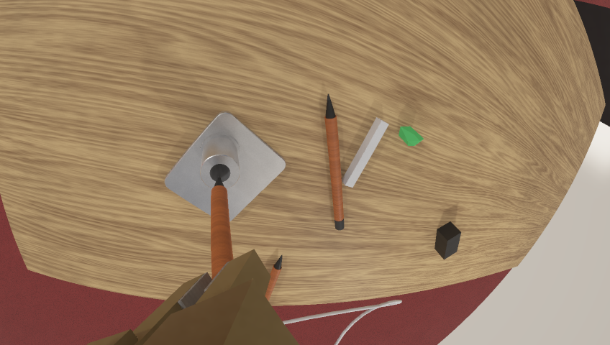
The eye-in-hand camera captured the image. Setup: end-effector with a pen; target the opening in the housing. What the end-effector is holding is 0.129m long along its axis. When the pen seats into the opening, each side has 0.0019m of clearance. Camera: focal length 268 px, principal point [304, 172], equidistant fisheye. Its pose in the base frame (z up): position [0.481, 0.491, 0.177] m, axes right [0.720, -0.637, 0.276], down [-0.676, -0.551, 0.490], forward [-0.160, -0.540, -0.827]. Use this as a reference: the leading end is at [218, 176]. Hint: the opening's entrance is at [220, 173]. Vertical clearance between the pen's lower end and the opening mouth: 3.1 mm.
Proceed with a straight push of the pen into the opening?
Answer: Yes. It's lined up and straight, so slide it straight in.
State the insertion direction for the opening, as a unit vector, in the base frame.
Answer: [0.00, 0.00, -1.00]
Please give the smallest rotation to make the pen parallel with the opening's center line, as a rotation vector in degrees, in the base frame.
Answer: [0, 0, 0]
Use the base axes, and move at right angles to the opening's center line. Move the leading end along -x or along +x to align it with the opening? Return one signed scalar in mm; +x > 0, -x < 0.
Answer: 0.5
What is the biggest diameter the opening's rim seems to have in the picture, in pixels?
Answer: 21
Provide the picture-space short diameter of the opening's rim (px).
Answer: 18
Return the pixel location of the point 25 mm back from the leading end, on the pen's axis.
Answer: [219, 200]
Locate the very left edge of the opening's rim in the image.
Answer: [209, 173]
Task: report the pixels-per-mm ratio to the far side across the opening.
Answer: 1.5
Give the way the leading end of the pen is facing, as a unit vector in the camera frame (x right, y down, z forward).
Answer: [-0.28, -0.49, 0.83]
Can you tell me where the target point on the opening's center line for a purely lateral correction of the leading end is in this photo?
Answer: [220, 175]
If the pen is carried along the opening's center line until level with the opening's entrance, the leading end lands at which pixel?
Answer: [218, 173]
